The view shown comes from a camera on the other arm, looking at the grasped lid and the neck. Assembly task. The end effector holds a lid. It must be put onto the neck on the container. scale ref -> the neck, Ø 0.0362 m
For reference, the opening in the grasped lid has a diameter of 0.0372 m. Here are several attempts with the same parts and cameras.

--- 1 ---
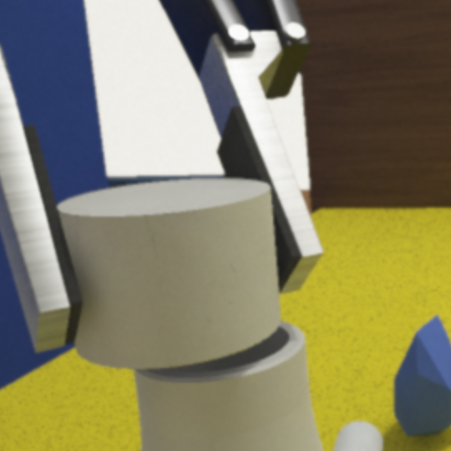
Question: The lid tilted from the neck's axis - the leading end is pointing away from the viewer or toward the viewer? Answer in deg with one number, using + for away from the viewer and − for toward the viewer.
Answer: -0.1

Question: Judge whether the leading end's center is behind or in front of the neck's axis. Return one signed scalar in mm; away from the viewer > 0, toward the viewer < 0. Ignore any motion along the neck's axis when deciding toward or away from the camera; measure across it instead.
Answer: -2.0
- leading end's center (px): [181, 330]
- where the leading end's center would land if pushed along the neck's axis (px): [184, 353]
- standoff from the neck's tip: 5.1 mm

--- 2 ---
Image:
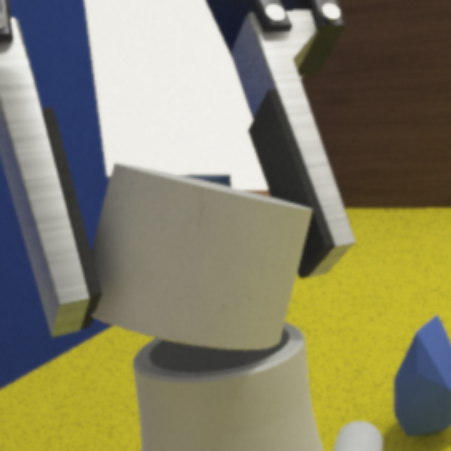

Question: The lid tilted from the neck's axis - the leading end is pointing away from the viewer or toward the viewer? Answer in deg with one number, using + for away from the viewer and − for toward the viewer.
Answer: -6.3

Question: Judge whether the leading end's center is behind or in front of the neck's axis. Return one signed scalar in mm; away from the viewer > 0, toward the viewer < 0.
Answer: -2.5
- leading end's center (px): [182, 320]
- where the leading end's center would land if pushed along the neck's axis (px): [186, 353]
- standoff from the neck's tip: 7.3 mm

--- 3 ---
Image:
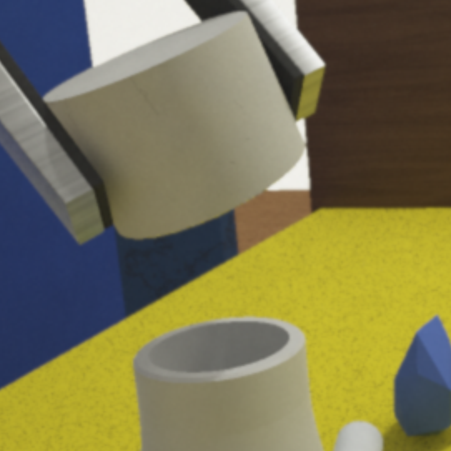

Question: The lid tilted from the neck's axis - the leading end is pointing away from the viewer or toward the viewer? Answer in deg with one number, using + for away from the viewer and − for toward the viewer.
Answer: 8.4

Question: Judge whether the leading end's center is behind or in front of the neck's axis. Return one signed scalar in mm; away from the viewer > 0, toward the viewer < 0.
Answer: -2.3
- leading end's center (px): [213, 184]
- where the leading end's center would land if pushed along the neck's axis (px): [230, 346]
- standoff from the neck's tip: 35.4 mm

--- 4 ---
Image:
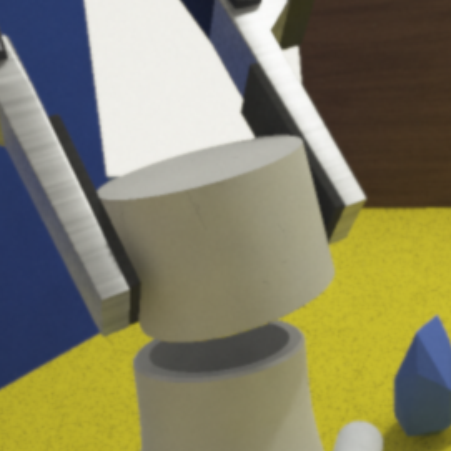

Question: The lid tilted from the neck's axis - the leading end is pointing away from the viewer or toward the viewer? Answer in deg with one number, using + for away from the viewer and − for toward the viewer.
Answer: 3.1

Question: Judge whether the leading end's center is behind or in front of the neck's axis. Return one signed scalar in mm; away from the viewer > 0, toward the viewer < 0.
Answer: -2.8
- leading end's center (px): [239, 295]
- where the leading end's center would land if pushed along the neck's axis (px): [244, 345]
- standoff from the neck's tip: 11.3 mm

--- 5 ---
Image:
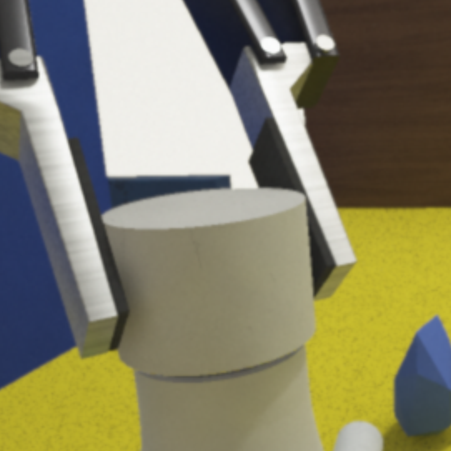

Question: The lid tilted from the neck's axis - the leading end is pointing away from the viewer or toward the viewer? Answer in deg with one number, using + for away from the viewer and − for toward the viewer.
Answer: 0.0

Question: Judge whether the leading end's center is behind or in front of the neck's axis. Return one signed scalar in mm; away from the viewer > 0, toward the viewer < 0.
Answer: 0.0
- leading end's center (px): [219, 337]
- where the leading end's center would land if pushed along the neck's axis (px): [220, 344]
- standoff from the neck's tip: 1.6 mm

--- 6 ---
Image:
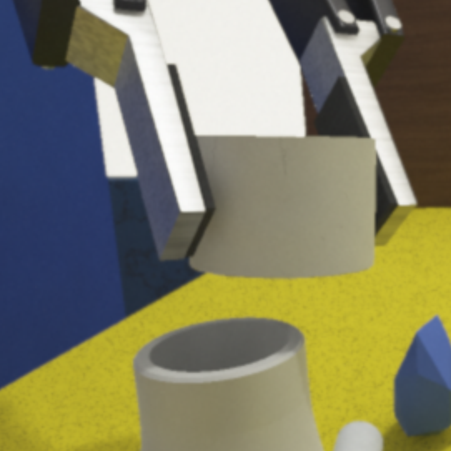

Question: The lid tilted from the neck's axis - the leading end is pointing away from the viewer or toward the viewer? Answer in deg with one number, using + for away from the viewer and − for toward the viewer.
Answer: -5.9

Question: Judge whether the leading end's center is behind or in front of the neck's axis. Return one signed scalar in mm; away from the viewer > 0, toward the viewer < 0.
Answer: 9.6
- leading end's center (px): [283, 263]
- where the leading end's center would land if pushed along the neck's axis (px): [288, 321]
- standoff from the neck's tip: 13.8 mm

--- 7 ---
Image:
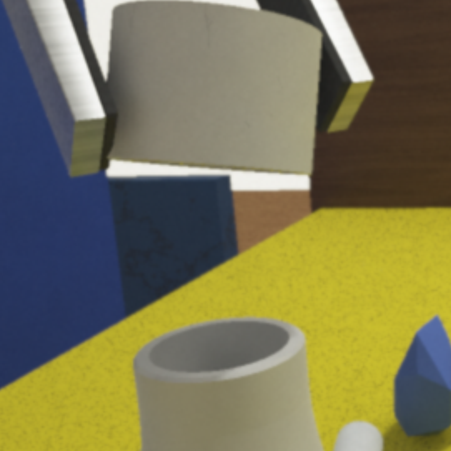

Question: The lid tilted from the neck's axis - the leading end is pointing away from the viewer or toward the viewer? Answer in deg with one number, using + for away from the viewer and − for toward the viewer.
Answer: -8.4

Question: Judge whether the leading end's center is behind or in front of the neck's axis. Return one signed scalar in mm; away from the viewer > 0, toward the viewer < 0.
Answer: -3.7
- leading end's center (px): [209, 167]
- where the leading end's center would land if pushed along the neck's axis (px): [228, 349]
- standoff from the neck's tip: 39.1 mm
